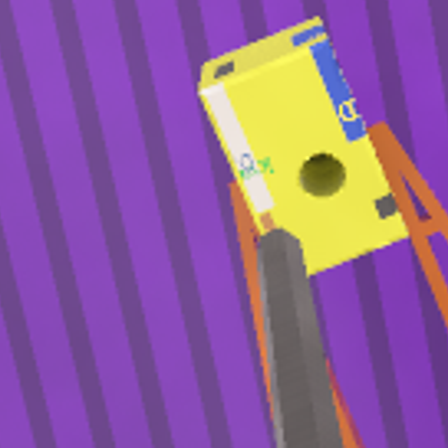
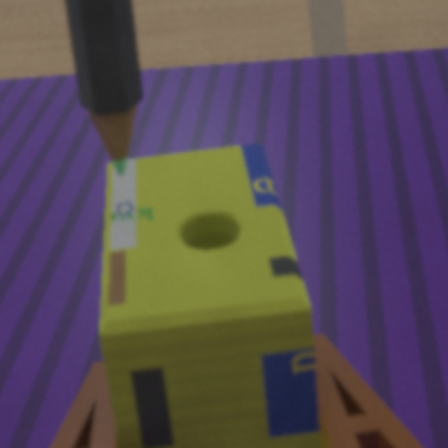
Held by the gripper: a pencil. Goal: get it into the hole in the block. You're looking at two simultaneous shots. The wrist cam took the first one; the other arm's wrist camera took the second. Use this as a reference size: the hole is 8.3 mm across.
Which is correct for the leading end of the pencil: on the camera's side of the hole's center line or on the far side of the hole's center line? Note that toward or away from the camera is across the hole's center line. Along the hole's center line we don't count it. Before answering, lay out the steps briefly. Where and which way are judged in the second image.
The second image: leading end at (121, 173), hole at (210, 229)
The first image: leading end at (275, 228), hole at (322, 176)
Let g be the gap along the axis, d the offset away from the second image's camera, and s the offset to the right in the second image
s ≈ -10.4 mm
In the second image it looks 8.0 mm out along the axis: 0.83 g + 0.56 d + 0.03 s = 8.0
In the first image it looks 7.1 mm out along the axis: 0.27 g - 0.94 d - 0.21 s = 7.1
Solving: g = 11.3 mm, d = -2.0 mm
Answer: Camera's side
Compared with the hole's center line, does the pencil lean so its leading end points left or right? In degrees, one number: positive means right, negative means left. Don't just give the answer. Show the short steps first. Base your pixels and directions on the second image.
Leading end at (121, 173)
10 mm back along its center line: (112, 103)
If it were straight, that would be at (110, 102)
The difference has a component of 1.6 px right
At about 8.25 px/mm, that's 1.6 / 8.25 = 0.2 mm
Its back end leans asin(0.2 / 10) = 1° that way, so its leading end points left
Answer: -1
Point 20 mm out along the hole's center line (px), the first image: (329, 208)
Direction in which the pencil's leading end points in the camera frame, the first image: [-0.06, -0.21, 0.98]
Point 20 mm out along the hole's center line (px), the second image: (194, 94)
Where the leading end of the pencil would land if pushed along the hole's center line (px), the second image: (132, 249)
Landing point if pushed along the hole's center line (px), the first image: (273, 209)
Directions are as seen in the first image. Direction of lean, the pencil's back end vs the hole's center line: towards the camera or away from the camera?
Away
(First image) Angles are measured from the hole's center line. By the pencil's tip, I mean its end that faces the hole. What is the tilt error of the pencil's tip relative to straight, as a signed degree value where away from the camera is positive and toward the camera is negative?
-2°
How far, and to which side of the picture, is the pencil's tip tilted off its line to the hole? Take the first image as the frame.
2° to the left
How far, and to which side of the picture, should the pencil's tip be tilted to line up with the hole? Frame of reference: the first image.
2° to the right
